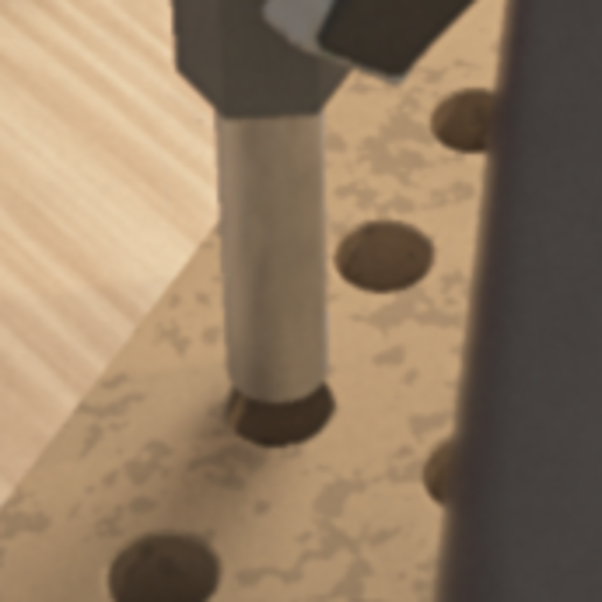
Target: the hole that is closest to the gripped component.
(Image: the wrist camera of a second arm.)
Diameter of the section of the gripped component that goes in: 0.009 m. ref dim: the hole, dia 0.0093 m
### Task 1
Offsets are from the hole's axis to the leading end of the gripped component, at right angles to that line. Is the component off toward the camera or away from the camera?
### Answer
away from the camera
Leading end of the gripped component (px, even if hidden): [277, 371]
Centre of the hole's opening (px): [279, 406]
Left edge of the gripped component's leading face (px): [235, 373]
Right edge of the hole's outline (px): [331, 402]
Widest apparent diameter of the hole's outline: 105 px
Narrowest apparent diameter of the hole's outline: 77 px
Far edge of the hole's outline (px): [276, 368]
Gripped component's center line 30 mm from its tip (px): [269, 112]
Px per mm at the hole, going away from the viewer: 8.3
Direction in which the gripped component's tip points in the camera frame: [-0.03, 0.76, 0.65]
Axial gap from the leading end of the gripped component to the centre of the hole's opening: 2.2 mm
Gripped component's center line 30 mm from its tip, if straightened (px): [262, 114]
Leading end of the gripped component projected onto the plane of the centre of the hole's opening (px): [278, 388]
